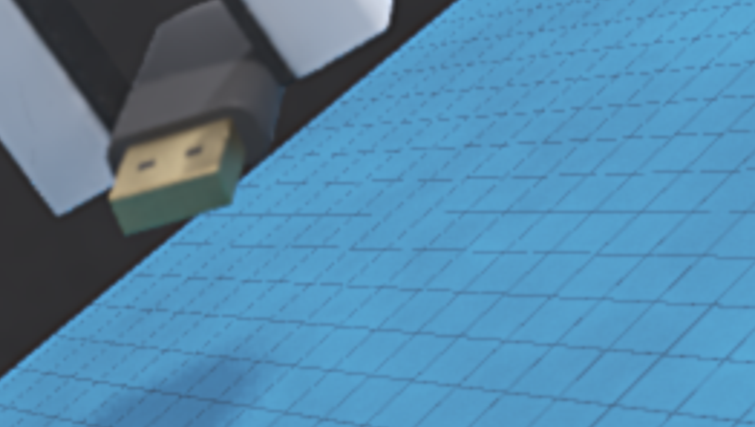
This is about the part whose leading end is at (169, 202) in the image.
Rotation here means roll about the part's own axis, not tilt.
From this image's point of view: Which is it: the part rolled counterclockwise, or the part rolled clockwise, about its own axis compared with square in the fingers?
Clockwise
